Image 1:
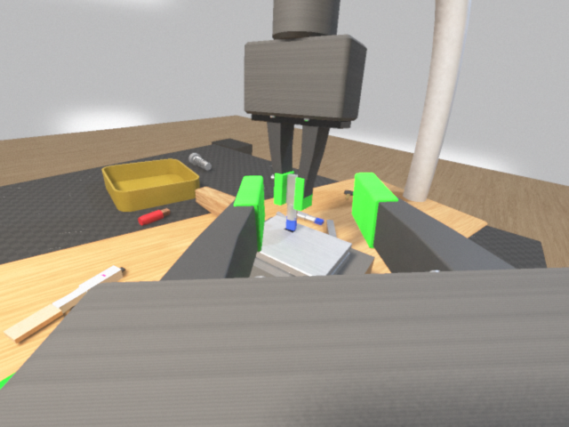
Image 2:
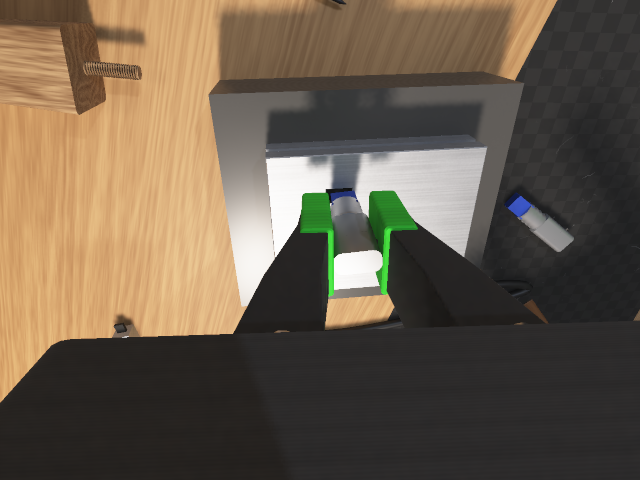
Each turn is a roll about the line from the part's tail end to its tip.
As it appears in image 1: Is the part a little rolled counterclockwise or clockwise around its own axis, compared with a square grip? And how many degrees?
5° counterclockwise
